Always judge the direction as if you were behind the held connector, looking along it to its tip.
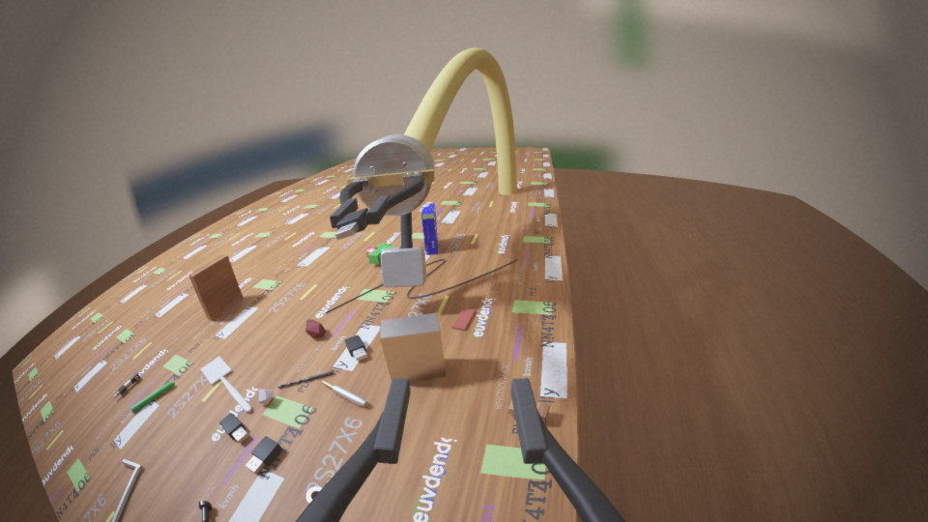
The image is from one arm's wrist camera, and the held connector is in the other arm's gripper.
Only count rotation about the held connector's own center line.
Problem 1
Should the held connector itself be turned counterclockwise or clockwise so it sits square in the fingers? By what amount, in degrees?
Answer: counterclockwise, 13°
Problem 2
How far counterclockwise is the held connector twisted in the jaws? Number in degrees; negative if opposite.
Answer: -13
